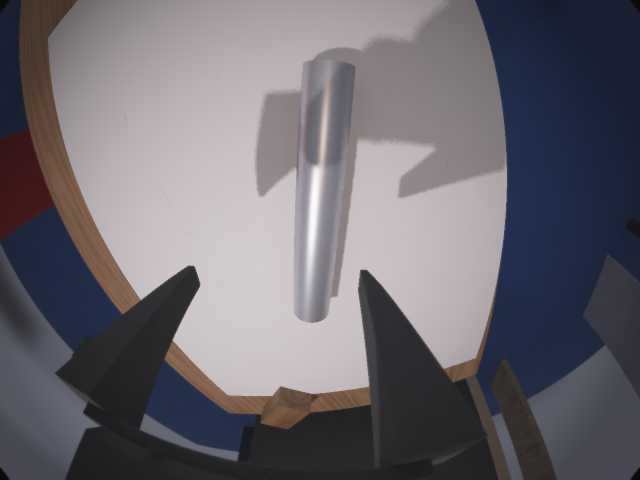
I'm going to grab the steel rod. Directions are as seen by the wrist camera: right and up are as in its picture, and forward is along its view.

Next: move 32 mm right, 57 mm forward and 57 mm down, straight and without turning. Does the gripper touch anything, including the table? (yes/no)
no

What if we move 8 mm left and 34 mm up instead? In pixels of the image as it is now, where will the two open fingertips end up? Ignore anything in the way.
[186, 218] and [344, 216]

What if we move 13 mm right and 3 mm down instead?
[217, 280] and [382, 283]
